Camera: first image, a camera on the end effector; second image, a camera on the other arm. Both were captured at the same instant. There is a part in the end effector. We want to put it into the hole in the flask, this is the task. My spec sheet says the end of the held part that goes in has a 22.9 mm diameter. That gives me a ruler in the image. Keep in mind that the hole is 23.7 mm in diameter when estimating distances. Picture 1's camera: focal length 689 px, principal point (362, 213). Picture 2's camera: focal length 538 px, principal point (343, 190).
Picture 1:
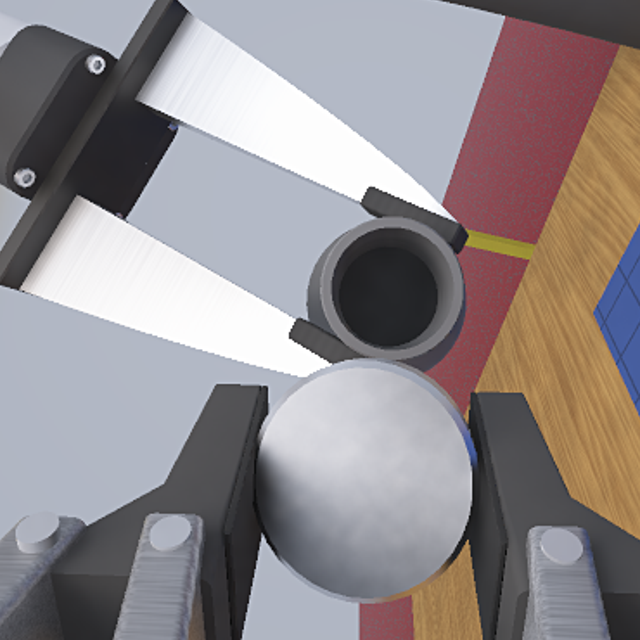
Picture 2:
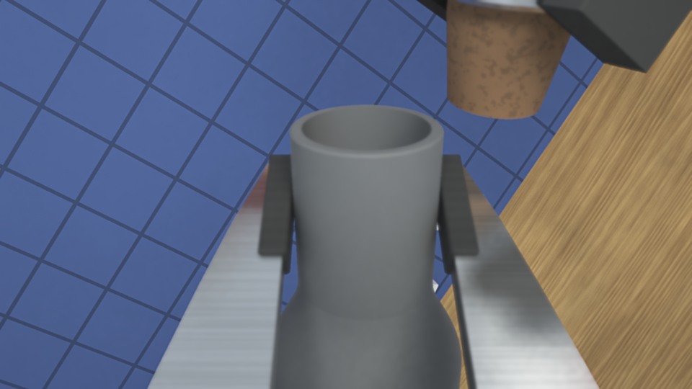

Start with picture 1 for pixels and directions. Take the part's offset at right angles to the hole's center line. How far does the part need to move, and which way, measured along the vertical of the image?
28.4 mm toward the top
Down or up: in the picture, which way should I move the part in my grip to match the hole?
up
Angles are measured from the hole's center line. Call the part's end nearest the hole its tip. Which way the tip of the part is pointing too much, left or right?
It points too much to the right.
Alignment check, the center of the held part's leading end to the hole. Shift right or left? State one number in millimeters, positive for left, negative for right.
-1.8
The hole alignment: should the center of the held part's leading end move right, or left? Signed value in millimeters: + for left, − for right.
-1.8
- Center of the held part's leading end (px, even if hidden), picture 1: (384, 442)
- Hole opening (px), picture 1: (392, 287)
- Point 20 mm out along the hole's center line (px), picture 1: (396, 280)
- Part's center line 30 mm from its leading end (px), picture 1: (364, 475)
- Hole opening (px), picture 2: (366, 126)
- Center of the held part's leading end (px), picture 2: (492, 100)
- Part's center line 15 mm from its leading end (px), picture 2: (507, 24)
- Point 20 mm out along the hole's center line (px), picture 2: (367, 12)
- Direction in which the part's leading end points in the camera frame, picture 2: [-0.04, 0.85, 0.52]
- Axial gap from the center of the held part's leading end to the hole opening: 1.2 mm
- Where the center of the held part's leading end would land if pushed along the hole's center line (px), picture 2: (492, 106)
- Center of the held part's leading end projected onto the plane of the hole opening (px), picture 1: (383, 441)
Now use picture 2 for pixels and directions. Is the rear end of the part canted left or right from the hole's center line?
Right
